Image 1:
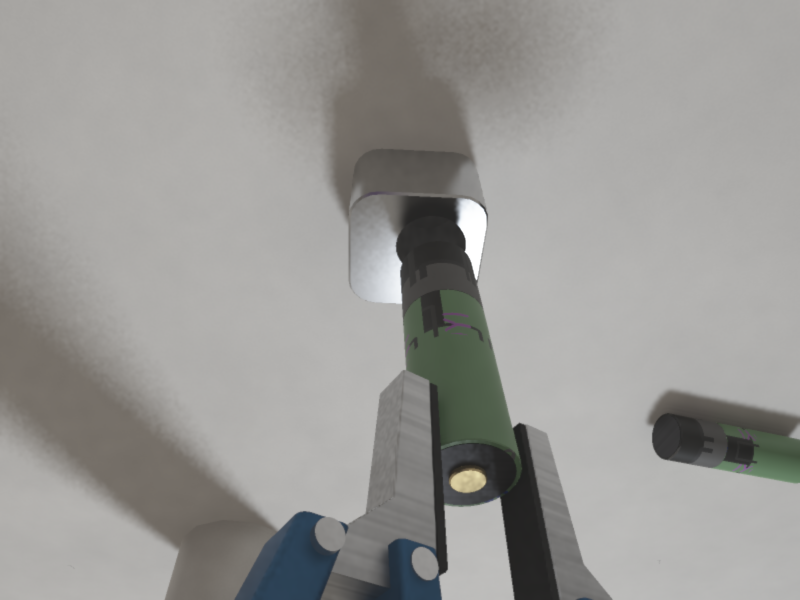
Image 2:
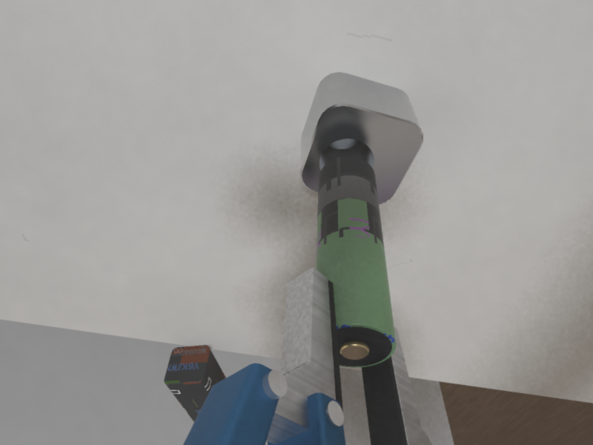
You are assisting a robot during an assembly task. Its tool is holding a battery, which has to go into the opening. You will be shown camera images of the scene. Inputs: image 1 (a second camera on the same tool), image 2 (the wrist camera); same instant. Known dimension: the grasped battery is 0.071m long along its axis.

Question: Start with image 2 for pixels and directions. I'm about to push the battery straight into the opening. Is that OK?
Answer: Not yet. Tilt the battery's rear end 2 degrees right, pivoting on its tip. Shift the battery 0.6 mm right and 0.8 mm to the far side. Then push it straight in.
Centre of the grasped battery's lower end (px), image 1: (436, 271)
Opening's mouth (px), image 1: (431, 246)
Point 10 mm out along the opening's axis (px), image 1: (432, 266)
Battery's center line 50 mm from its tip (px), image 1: (455, 399)
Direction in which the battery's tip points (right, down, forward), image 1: [-0.04, -0.60, 0.80]
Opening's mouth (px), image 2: (346, 162)
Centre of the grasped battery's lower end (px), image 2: (346, 179)
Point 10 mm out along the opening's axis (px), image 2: (348, 177)
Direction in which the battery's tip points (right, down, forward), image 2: [0.06, -0.69, 0.72]
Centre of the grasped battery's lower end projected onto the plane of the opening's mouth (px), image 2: (344, 161)
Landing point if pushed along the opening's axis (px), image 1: (434, 248)
